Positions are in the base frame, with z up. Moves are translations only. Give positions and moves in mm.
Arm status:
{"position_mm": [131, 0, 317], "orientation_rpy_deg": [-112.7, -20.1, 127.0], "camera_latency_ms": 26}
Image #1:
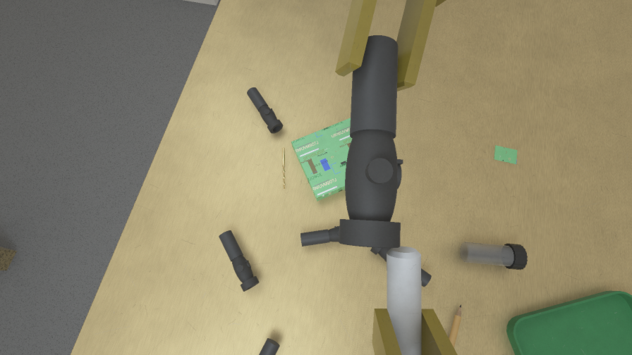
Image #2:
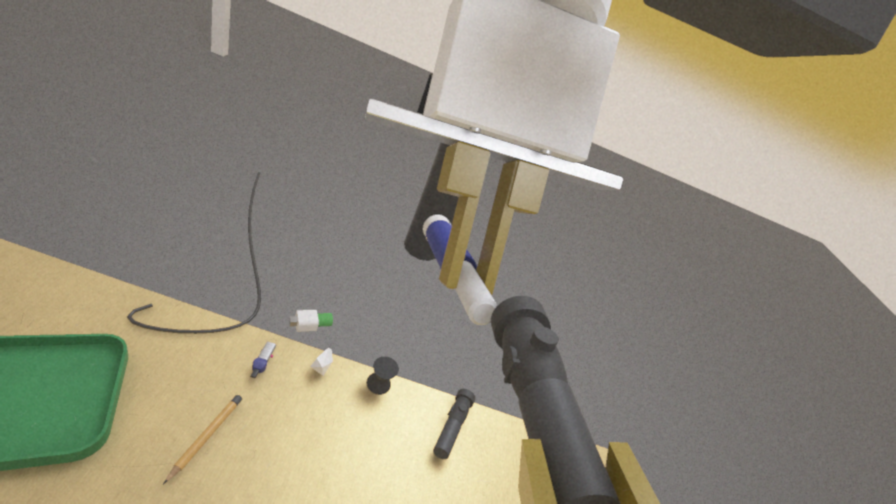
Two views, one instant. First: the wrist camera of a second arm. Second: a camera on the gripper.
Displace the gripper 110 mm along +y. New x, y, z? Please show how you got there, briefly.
Now at [131, 0, 317]
Move by [0, 110, 0]
x: 131 + 0 = 131
y: 0 + 110 = 110
z: 317 + 0 = 317
=> [131, 110, 317]
